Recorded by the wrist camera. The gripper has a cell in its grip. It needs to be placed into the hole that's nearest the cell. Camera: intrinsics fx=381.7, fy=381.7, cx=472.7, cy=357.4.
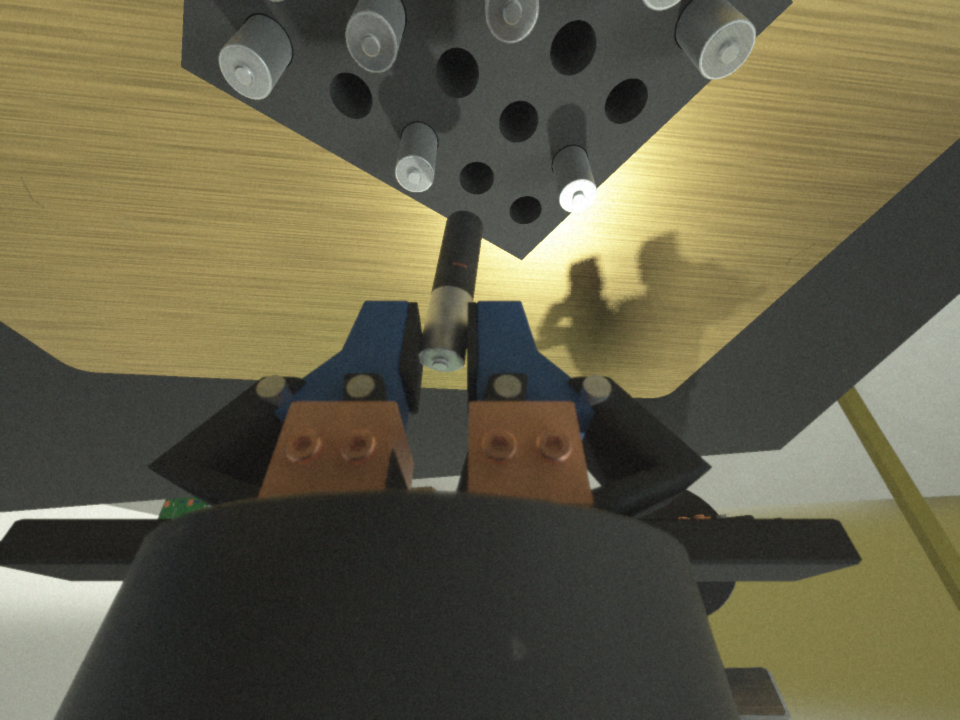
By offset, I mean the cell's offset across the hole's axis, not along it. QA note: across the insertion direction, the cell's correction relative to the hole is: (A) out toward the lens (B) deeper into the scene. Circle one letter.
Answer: B

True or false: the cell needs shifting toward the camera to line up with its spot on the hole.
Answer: False

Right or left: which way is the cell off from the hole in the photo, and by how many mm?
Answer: Left, 3.5 mm

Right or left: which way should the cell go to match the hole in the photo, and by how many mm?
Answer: Right, 3.5 mm

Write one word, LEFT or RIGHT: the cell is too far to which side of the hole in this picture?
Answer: LEFT

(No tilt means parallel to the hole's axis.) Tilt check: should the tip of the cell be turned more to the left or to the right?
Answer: left

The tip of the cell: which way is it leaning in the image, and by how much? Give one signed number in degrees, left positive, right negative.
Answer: -6.2°

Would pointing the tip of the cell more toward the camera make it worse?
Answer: Yes
